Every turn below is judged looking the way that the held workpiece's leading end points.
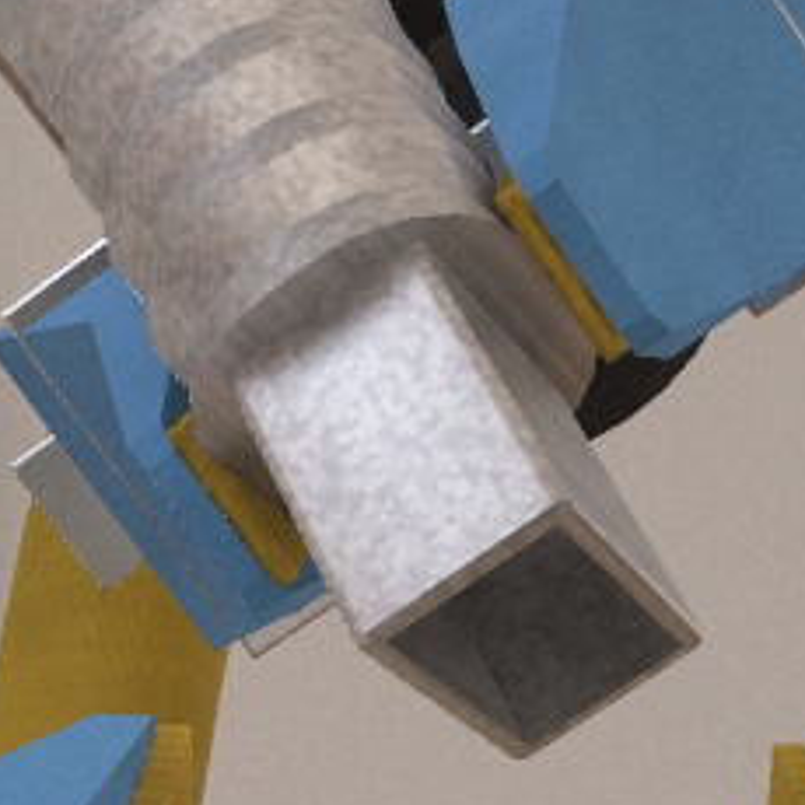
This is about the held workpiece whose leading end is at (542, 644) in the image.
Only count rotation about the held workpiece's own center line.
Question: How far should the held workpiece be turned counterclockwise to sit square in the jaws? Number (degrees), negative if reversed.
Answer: 1
